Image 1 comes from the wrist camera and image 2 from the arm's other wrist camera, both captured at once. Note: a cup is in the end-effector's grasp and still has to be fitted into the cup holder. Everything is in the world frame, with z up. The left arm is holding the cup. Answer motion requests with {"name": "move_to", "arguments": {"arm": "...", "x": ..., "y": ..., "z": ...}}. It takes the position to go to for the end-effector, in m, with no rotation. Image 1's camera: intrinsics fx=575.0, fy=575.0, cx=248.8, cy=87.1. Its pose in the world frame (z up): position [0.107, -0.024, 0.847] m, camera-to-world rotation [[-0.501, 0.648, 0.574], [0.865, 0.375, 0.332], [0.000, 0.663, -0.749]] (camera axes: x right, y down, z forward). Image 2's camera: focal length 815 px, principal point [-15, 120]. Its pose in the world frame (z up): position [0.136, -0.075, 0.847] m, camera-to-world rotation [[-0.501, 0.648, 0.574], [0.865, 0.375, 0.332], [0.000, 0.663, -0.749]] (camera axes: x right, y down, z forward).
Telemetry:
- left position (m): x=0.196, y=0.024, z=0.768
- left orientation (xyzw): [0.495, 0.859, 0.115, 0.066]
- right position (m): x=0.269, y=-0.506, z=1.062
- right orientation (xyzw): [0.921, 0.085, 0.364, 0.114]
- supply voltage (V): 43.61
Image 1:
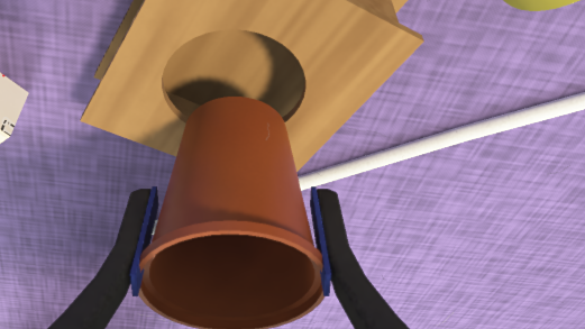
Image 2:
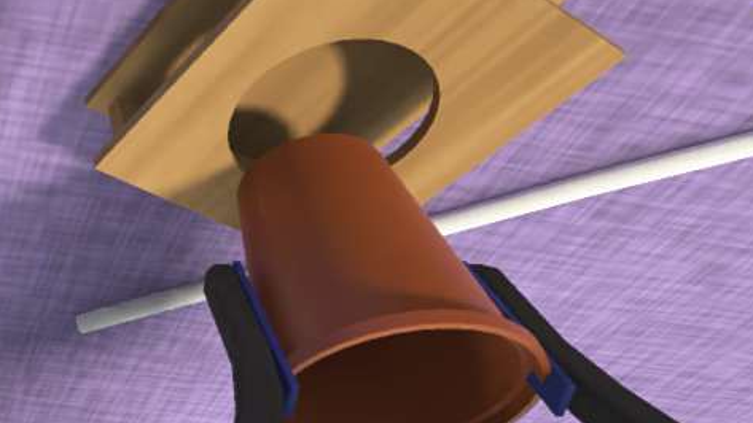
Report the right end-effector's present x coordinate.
0.269
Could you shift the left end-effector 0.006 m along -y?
{"name": "move_to", "arguments": {"arm": "left", "x": 0.196, "y": 0.018, "z": 0.768}}
